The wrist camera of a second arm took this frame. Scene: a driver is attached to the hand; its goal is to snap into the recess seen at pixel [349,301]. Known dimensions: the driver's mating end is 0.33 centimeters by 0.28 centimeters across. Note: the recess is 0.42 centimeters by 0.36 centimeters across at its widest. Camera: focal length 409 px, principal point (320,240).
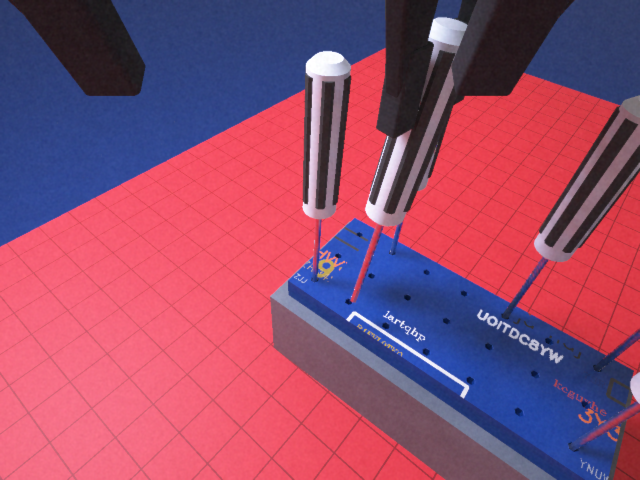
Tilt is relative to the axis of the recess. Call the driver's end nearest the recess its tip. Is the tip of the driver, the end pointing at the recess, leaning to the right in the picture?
No
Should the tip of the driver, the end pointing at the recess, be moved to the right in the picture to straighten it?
Yes
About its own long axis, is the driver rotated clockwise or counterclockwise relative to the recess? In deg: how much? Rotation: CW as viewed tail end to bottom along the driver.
Unclear from this view: probably between 39.0 degrees clockwise and 10.0 degrees counterclockwise. I'd look again from closer, or from another side.
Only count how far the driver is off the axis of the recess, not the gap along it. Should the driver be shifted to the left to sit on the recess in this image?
Yes
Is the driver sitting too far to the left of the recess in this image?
No
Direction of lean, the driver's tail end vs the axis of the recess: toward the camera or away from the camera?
away
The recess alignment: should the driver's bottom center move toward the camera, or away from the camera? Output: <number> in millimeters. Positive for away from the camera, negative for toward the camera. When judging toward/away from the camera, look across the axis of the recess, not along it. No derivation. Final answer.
+11
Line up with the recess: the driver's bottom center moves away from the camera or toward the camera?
away
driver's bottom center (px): (353,300)
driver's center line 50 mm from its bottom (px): (378,231)
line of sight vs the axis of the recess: 35.0 degrees
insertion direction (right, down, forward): [-0.05, 0.68, 0.73]
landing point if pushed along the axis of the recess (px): (349,318)
